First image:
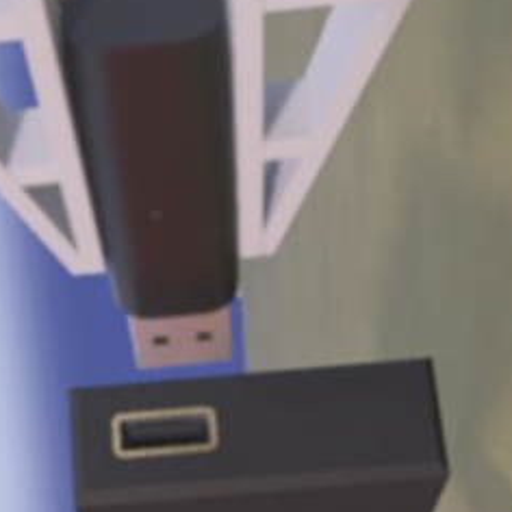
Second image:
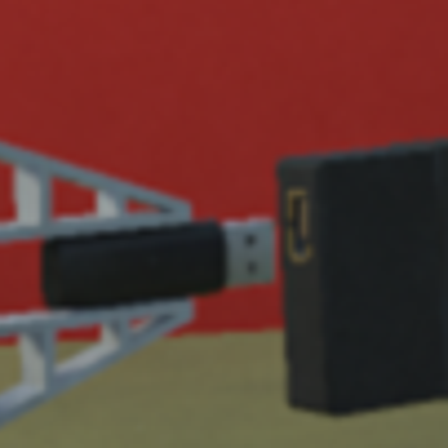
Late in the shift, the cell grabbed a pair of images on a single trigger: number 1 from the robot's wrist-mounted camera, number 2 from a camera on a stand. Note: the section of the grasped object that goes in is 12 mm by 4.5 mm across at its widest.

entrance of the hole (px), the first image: (164, 432)
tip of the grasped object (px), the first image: (184, 350)
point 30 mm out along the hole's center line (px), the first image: (145, 300)
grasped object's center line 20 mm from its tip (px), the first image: (170, 242)
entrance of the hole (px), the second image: (298, 225)
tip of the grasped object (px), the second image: (269, 250)
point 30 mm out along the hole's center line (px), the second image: (164, 241)
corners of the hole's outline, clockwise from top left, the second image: (290, 193), (303, 194), (306, 257), (293, 255)
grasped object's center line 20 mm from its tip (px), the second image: (181, 260)
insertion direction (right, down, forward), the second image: [0.80, -0.04, 0.60]
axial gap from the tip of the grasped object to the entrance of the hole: 10.3 mm
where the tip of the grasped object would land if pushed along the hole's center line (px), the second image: (314, 244)
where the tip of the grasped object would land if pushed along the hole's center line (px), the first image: (188, 391)
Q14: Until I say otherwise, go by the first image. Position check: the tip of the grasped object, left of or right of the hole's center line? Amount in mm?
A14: right, 3.8 mm
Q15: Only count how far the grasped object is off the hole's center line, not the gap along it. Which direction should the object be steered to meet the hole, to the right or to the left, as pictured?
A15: It should be steered to the left.
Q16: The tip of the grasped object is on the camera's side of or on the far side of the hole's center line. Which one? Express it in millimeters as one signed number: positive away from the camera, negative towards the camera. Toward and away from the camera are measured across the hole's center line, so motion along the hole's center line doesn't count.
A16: 5.6
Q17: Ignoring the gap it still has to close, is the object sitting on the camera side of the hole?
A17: No
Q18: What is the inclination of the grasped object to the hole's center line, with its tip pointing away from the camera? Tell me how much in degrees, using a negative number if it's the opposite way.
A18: -3
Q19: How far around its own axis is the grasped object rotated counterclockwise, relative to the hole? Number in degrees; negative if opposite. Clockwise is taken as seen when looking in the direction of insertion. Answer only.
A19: 0
